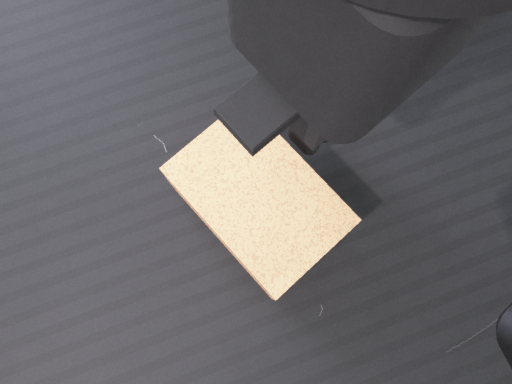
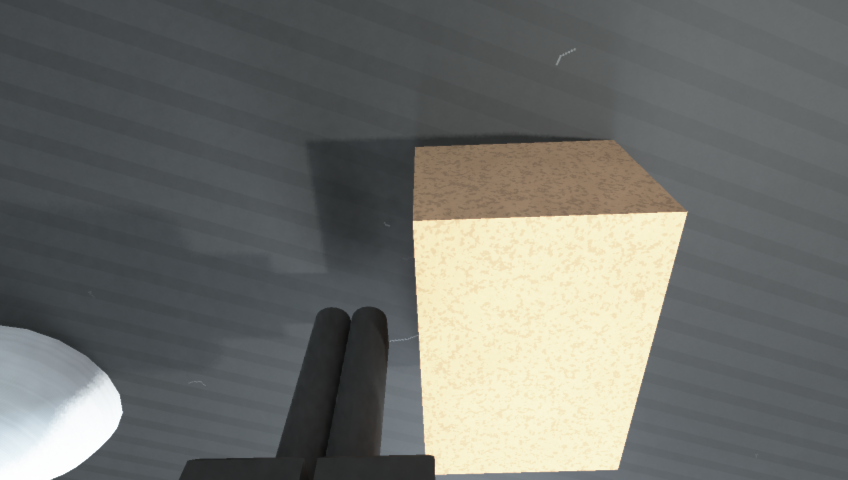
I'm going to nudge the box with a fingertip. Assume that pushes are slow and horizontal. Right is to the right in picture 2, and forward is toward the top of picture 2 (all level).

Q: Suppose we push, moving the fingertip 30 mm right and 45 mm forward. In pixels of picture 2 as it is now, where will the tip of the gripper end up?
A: (481, 170)

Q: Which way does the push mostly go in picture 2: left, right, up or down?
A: up

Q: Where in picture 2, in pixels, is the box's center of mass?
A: (518, 311)

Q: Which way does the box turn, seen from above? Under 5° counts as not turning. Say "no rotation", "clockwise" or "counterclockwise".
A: clockwise
